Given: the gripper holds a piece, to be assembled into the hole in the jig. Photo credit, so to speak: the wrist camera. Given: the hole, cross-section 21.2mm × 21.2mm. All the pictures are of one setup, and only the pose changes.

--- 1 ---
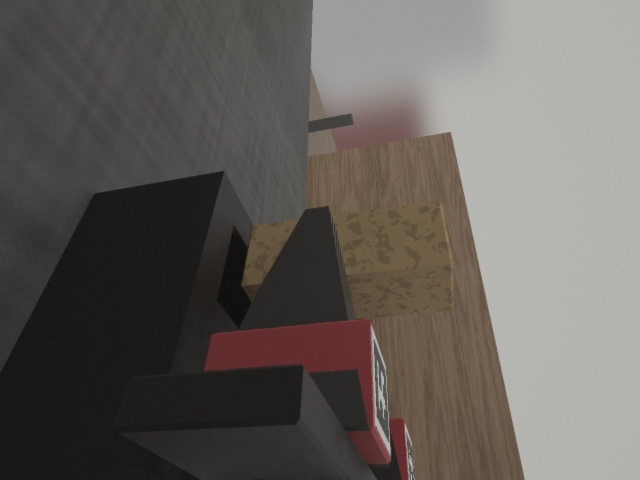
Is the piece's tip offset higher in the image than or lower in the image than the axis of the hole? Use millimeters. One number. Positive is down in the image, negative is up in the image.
-2.2
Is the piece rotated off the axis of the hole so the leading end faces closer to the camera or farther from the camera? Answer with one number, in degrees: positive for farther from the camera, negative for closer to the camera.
-1
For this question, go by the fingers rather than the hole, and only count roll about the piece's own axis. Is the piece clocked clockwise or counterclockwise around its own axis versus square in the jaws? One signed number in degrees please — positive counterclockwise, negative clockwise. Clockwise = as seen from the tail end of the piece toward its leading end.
0
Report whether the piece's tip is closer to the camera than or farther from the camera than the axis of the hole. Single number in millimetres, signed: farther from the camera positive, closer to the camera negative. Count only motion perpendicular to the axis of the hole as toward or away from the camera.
6.1
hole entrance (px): (243, 286)
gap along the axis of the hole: 1.9 mm

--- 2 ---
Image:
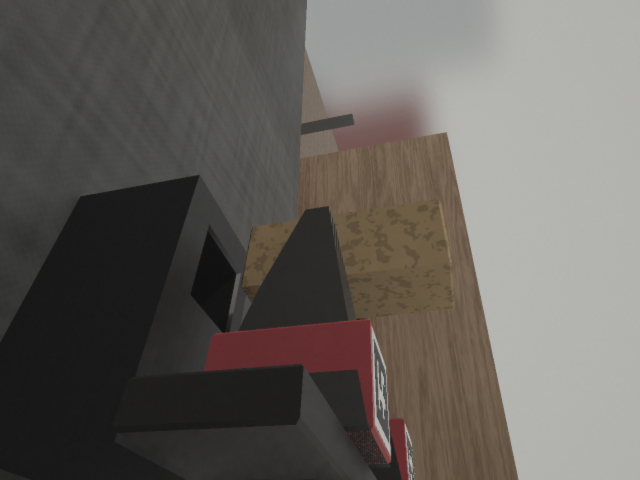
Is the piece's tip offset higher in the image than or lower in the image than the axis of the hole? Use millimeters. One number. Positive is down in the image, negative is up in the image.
0.0
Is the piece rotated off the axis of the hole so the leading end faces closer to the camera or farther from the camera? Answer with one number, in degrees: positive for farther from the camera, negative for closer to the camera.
0
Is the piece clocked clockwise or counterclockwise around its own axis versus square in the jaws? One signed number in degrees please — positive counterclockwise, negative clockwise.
0
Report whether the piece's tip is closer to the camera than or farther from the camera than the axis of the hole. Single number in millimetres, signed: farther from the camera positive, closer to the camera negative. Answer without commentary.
0.0
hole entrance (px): (218, 282)
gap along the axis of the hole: 11.8 mm

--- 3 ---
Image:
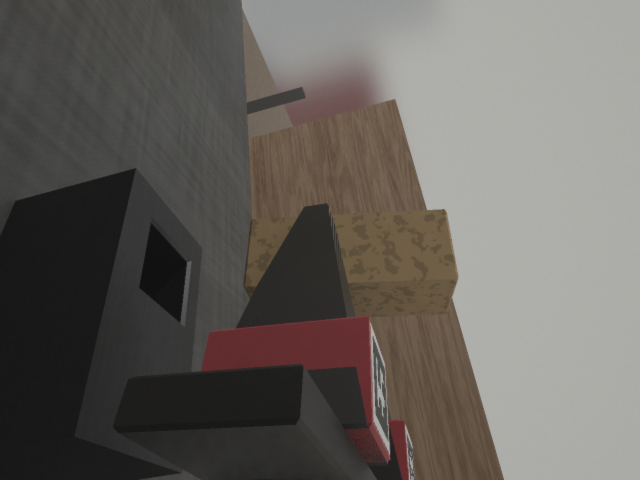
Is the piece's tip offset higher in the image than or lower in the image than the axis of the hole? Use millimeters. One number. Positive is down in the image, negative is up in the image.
4.8
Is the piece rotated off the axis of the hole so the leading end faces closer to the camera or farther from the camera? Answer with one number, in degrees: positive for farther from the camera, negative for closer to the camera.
-4
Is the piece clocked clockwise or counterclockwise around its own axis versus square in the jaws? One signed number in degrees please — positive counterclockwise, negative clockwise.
7
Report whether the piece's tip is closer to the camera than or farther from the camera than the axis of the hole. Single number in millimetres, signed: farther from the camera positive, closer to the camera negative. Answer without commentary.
-3.5
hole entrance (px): (168, 272)
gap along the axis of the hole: 25.8 mm

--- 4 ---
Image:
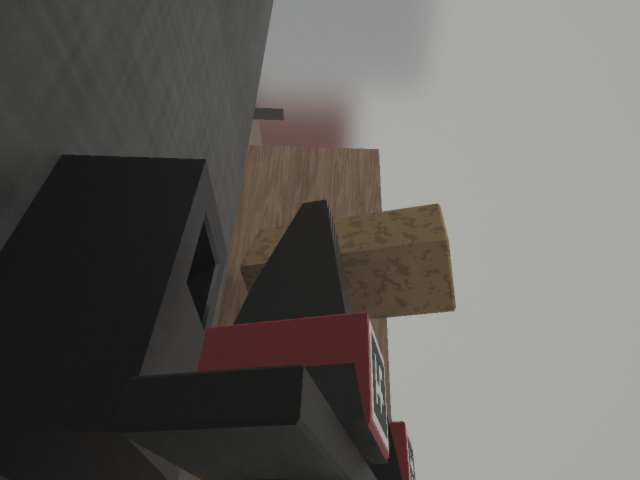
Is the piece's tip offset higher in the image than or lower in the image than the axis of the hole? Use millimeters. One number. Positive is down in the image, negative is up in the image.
1.1
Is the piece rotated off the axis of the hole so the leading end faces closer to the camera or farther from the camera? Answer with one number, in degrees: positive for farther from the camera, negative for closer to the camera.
13
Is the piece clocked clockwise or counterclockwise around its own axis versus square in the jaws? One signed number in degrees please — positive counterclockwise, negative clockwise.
-21
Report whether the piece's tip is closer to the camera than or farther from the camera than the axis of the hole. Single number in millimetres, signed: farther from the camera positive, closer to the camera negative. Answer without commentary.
1.6
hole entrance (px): (205, 272)
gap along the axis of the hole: 14.4 mm

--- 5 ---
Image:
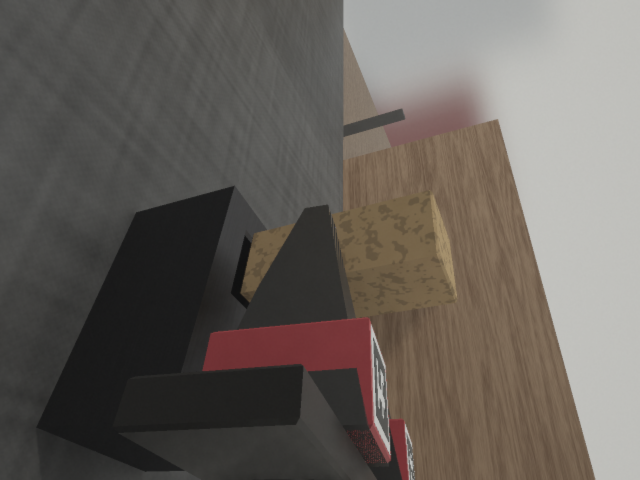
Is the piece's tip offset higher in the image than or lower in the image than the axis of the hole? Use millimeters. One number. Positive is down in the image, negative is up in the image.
0.6
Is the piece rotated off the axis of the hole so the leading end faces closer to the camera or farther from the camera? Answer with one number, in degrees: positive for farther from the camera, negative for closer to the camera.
1
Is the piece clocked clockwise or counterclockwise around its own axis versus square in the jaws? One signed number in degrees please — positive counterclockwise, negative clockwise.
0
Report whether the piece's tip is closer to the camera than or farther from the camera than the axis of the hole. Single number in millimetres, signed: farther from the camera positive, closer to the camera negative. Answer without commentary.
-10.6
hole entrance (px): (257, 281)
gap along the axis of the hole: 7.7 mm

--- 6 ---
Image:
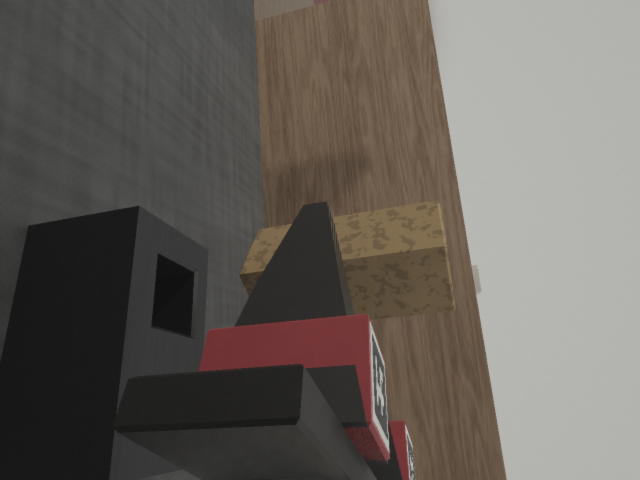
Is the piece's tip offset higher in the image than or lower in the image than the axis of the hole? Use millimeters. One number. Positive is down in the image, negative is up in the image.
-1.8
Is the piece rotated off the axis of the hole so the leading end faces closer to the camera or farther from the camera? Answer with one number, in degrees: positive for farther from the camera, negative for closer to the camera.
1
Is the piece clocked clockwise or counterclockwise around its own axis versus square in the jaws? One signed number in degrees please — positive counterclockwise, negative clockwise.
-15
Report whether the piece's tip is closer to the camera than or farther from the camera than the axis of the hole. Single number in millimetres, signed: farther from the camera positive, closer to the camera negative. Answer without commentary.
-7.3
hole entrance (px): (177, 295)
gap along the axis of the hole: 30.3 mm

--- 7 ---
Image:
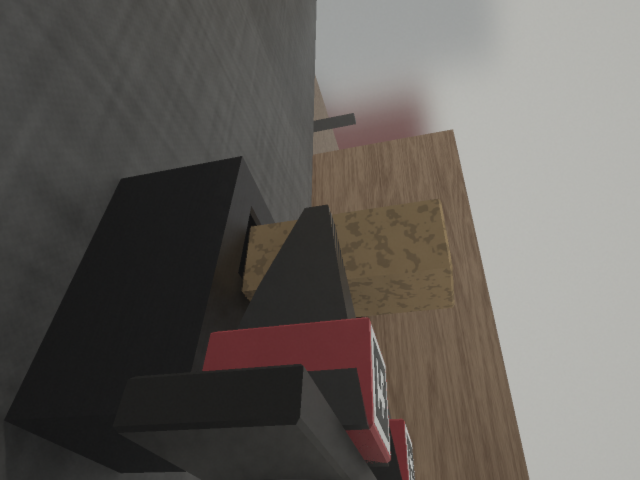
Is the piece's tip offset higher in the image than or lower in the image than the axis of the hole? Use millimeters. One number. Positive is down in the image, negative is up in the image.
3.6
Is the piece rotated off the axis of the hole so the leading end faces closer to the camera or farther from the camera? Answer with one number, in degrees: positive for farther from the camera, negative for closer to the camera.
0
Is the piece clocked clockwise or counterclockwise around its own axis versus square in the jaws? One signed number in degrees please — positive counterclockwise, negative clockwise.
5
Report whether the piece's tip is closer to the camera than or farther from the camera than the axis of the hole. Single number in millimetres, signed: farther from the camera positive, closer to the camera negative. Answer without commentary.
-3.1
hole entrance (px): (260, 263)
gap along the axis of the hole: 0.2 mm

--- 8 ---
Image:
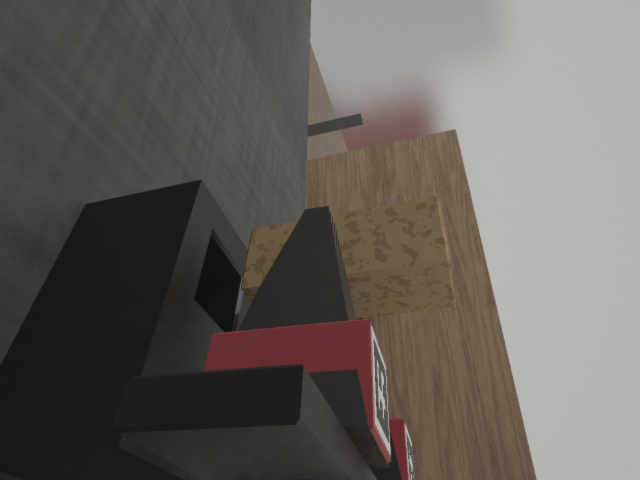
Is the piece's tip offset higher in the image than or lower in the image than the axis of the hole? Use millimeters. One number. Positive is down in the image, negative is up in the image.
-0.5
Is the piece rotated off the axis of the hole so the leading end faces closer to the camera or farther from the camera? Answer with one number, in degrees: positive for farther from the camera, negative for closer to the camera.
0
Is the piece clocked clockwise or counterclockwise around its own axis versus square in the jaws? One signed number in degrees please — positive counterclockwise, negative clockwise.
0
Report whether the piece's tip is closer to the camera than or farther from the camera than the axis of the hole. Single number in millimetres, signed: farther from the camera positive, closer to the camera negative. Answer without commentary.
0.2
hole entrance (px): (223, 286)
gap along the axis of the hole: 11.0 mm
